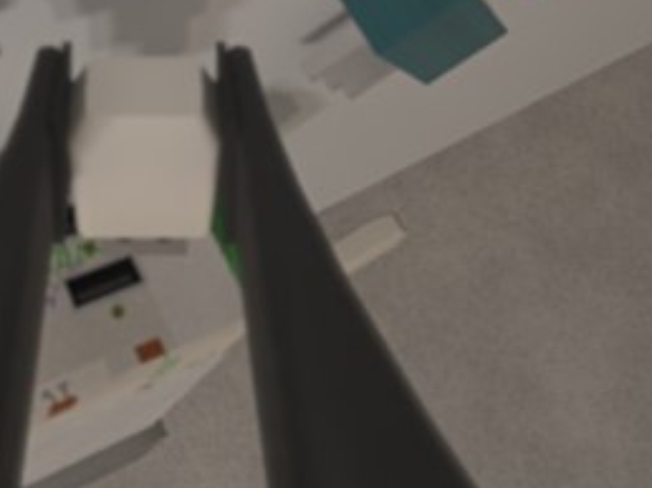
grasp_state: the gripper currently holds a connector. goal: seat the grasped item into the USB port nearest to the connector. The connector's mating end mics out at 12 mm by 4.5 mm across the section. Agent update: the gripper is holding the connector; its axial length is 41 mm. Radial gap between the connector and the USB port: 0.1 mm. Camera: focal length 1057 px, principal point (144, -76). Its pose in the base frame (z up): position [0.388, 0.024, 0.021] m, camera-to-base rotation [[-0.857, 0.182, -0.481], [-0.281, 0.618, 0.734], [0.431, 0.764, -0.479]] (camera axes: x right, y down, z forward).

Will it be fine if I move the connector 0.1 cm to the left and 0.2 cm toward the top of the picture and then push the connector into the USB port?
No. Tilt the connector's back end 16° to the right, pivoting on its leading end. Roll it 27° anticlockwise, as seen from its back end. Then make that move, and slide it straight in.

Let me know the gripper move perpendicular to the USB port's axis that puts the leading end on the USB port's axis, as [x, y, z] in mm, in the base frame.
[-0.1, 0.0, -1.8]

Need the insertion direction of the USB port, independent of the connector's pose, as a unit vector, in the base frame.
[0.00, 1.00, 0.00]

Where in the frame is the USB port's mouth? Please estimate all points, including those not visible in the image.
(103, 281)

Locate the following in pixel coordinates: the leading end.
(144, 241)

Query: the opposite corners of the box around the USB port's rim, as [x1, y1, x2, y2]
[62, 254, 143, 309]

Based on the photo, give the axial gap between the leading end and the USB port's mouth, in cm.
2.0 cm

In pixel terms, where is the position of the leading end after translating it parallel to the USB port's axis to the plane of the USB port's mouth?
(107, 292)
